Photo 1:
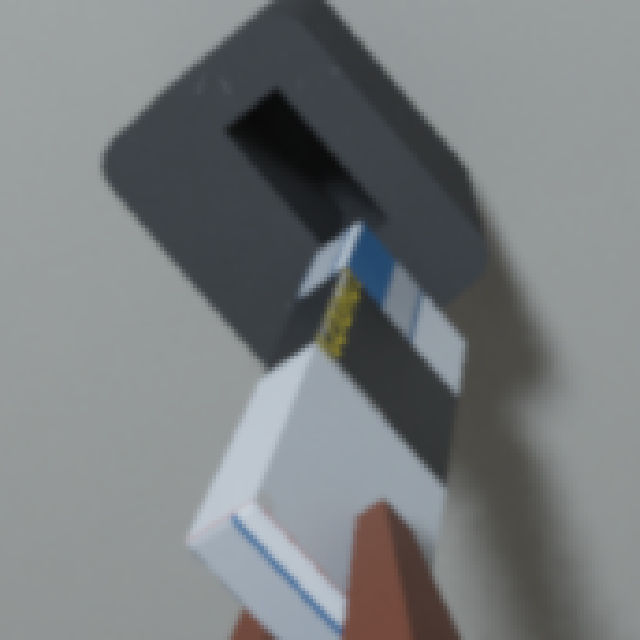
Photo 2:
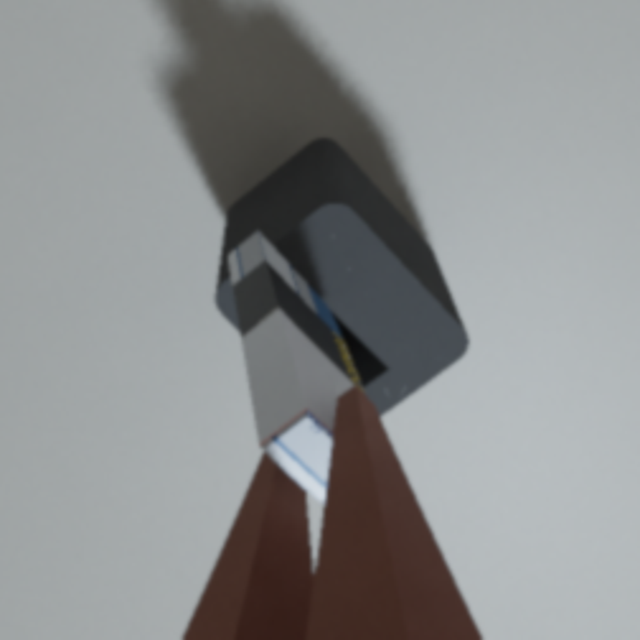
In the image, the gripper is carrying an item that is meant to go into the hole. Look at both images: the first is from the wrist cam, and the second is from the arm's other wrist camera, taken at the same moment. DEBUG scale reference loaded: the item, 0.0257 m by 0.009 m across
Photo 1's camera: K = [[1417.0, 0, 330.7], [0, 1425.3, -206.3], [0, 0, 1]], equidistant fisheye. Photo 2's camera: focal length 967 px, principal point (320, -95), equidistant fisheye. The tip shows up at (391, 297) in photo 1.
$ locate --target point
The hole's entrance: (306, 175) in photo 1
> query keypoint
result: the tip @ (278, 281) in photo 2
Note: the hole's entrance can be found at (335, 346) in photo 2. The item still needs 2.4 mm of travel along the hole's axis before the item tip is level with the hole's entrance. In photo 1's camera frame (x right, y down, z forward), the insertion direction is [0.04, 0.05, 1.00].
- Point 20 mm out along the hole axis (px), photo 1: (298, 205)
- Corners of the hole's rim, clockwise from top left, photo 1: (222, 129), (276, 85), (390, 219), (336, 262)
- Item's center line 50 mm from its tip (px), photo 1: (351, 442)
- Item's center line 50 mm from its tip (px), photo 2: (306, 373)
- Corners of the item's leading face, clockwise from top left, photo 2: (231, 254), (257, 233), (325, 306), (299, 327)
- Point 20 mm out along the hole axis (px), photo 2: (341, 388)
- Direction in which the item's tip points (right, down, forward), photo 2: [-0.14, 0.03, 0.99]
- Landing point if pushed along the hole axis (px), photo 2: (278, 277)
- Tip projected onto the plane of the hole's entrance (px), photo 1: (391, 292)
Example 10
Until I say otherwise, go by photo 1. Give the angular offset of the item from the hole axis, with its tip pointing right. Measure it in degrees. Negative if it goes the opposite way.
5
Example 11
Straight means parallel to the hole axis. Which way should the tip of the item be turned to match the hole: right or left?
Left
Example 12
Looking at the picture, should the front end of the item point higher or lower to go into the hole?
lower
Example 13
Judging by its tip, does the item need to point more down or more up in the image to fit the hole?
down
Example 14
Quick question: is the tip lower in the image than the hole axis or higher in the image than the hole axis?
Lower
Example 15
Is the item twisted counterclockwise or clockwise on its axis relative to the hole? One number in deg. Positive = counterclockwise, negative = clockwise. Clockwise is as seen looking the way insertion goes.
-1
